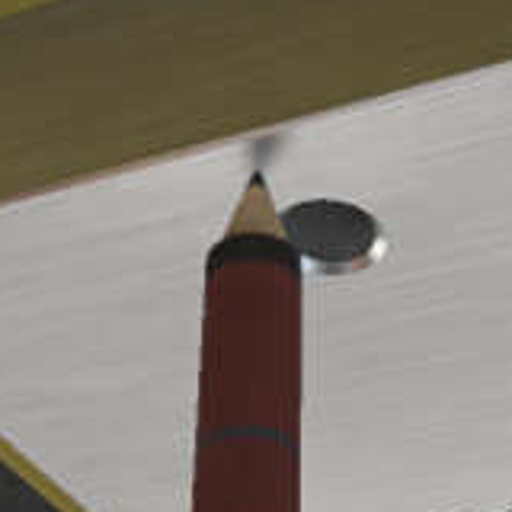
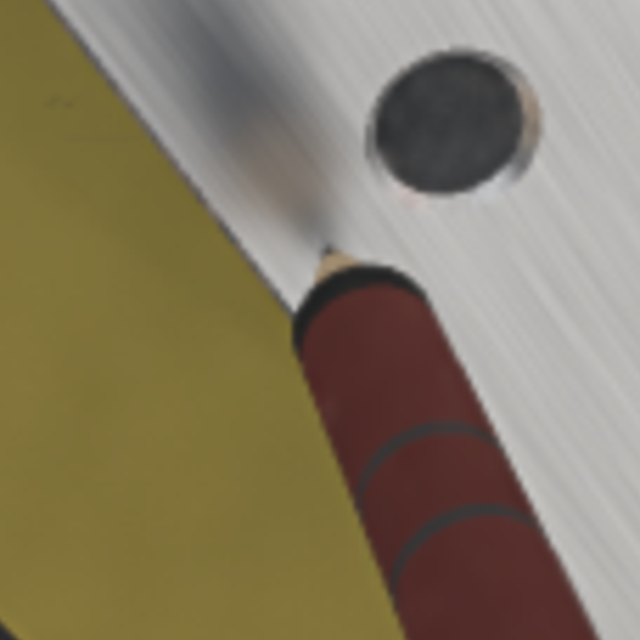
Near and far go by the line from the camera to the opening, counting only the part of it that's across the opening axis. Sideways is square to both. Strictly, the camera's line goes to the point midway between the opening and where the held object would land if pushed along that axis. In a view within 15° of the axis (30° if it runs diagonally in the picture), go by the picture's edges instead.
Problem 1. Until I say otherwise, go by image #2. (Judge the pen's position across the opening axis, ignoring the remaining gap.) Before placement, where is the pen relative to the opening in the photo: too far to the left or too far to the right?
It's too far to the left.

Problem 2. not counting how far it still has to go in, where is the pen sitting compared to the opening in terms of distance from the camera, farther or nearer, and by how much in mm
farther, 3 mm

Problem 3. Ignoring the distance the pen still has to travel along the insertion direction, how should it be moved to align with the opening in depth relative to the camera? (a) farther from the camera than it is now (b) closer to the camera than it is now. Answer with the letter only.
b

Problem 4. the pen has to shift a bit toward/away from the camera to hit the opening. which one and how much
toward, 3 mm

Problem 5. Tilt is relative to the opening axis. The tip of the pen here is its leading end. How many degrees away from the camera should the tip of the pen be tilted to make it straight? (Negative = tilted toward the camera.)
-4.6°
